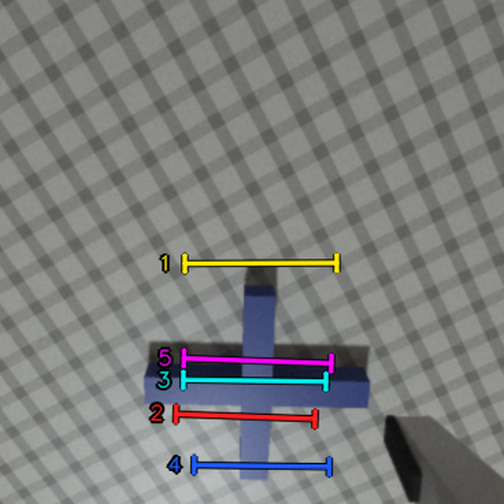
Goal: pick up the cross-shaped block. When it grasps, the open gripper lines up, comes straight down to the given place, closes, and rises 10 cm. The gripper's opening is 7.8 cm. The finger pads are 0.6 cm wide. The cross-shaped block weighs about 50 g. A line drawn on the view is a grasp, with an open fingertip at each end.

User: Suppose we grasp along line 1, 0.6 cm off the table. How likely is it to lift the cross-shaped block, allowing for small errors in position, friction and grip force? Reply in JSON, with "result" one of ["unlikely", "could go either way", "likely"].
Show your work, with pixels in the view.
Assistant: Open fingertips: (184, 263) and (336, 262)
Way in: clear.
Between the pads: nothing. They close 1.1 cm to the side of it.
Answer: {"result": "unlikely"}
